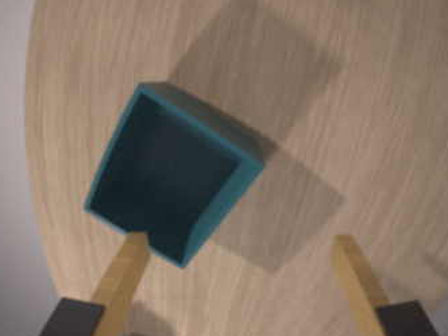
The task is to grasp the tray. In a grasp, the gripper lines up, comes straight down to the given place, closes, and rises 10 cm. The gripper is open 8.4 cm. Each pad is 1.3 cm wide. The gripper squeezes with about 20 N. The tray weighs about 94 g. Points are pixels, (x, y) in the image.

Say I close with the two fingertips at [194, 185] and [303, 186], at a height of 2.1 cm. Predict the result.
It's held firmly, and lifts cleanly.
